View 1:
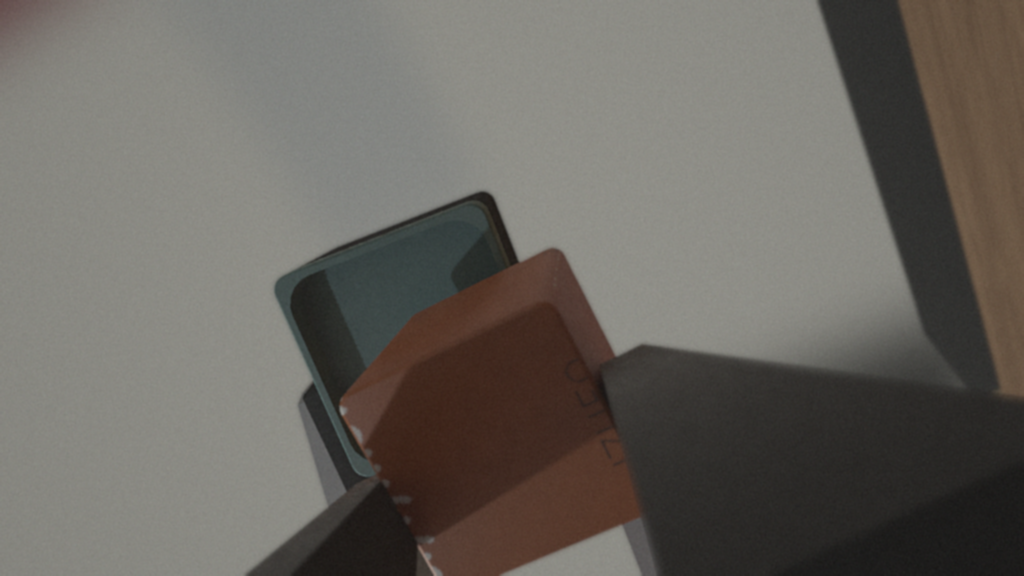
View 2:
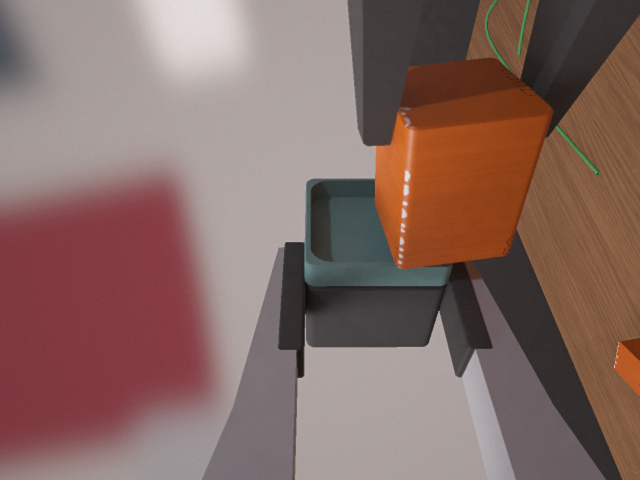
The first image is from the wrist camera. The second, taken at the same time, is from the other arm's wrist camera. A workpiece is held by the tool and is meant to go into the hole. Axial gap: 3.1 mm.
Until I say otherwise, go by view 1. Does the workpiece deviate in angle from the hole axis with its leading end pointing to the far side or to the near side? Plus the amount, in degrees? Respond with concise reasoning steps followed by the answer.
If it were straight, the workpiece would be seen about 16° from end-on
It's seen about 18° from end-on
Its tail end leans 18 - 16 = 2° to the far side, so its leading end points to the near side
Answer: near side, 2°
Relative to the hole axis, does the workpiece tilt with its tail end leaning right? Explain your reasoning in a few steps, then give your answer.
Leading end at (520, 356)
30 mm back along its center line: (503, 423)
If it were straight, that would be at (519, 418)
The difference has a component of 13.6 px left
At about 7.4 px/mm, that's 13.6 / 7.4 = 1.8 mm
Its tail end leans asin(1.8 / 30) = 3° that way, so its leading end points right
Answer: no
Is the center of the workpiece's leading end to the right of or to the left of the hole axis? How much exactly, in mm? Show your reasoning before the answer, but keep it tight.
Leading end at (520, 356), hole at (417, 345)
Gap along the axis ≈ 3.1 mm
Pushed straight in, it lands at (520, 351)
Its miss has a component of 101.4 px right
Scale that way ≈ 5.61 px/mm
Offset = 101.4 / 5.61 = 18.1 mm
Answer: right, 18.1 mm
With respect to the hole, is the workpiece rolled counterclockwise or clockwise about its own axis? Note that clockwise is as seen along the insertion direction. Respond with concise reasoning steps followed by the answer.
Across its leading end, its midline runs from (448, 390) to (595, 321)
Matched to the hole, that would run from (444, 382) to (599, 329)
So it's rolled about 6° counterclockwise
Answer: counterclockwise
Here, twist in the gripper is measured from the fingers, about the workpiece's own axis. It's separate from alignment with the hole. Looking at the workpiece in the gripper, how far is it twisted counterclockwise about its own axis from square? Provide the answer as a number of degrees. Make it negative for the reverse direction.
0
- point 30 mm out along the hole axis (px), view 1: (386, 402)
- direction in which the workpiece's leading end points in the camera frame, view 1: [0.09, -0.21, 0.97]
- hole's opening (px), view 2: (373, 217)
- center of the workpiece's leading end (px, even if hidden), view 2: (436, 226)
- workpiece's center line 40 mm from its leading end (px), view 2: (457, 88)
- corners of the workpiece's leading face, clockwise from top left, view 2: (375, 201), (468, 189), (509, 255), (398, 269)
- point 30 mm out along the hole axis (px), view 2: (384, 125)
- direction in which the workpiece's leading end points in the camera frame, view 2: [0.07, 0.73, 0.68]
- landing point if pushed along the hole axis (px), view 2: (434, 234)
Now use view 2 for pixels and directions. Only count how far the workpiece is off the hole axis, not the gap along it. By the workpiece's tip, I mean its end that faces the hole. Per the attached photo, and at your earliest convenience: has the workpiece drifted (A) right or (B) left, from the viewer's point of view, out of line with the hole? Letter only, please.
A
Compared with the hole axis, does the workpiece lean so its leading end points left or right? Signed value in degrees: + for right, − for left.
4
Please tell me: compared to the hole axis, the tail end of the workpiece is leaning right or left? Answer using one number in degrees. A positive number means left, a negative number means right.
4
